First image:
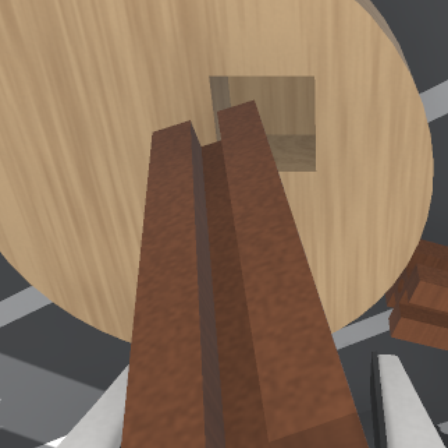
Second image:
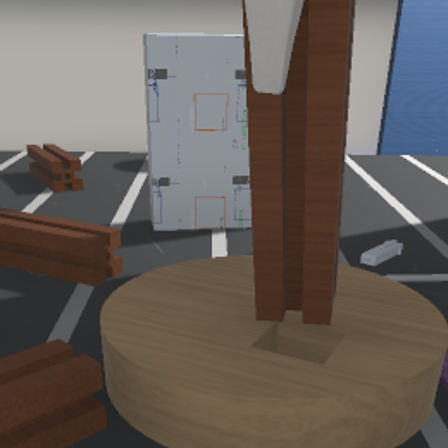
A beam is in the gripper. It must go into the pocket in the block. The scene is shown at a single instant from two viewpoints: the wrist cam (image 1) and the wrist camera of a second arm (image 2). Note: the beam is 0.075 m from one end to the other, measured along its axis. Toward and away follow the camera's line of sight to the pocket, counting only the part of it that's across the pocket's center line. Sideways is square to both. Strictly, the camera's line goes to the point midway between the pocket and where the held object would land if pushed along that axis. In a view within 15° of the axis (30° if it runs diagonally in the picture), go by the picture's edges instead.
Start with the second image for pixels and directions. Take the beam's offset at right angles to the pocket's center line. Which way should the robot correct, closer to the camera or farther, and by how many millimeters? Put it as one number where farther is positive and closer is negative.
-9.1 mm

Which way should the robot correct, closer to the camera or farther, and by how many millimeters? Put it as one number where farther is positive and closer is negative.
-9.1 mm

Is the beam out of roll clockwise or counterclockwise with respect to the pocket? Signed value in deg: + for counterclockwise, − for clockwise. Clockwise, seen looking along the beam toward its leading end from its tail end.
14

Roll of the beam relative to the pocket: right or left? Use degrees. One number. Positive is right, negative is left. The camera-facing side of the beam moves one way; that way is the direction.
14

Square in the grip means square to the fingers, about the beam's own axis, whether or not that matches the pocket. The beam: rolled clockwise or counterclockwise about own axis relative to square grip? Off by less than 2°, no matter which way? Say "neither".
counterclockwise

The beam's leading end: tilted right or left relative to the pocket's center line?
right

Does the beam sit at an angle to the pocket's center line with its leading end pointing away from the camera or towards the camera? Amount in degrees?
12° away

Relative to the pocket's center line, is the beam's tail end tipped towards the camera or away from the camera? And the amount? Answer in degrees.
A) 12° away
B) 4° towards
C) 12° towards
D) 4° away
C
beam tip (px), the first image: [221, 162]
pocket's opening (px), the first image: [265, 126]
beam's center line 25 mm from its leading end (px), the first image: [231, 227]
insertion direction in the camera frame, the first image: [0.00, -0.57, 0.82]
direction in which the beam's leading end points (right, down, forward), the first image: [-0.22, -0.55, 0.80]
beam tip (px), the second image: [297, 301]
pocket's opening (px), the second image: [299, 340]
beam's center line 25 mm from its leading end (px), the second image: [298, 219]
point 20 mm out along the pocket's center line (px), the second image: [306, 270]
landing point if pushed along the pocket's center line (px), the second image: [295, 325]
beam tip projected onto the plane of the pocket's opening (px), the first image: [227, 146]

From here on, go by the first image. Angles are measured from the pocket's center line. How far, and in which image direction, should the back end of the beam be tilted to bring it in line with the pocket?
12° to the left

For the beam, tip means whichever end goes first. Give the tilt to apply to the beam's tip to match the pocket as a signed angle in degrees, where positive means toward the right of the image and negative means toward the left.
+12°
